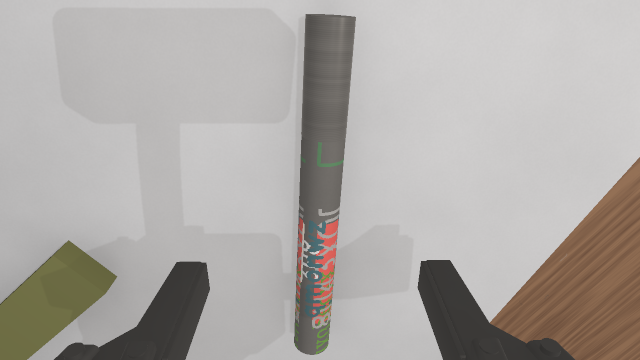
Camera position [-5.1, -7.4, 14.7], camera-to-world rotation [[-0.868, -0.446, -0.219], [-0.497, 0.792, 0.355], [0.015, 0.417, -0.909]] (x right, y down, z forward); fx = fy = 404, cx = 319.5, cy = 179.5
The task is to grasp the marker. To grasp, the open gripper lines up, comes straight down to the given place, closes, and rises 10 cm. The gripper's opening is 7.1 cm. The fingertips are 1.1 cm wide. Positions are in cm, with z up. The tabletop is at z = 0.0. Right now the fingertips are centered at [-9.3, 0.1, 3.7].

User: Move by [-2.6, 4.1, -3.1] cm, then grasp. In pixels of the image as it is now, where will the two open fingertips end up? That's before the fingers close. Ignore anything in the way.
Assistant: [240, 319] and [396, 317]

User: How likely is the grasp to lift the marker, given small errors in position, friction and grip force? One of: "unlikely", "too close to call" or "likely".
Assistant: likely

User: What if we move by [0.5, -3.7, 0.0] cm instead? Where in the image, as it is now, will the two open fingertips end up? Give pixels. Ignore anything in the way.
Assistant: [242, 180] and [477, 179]
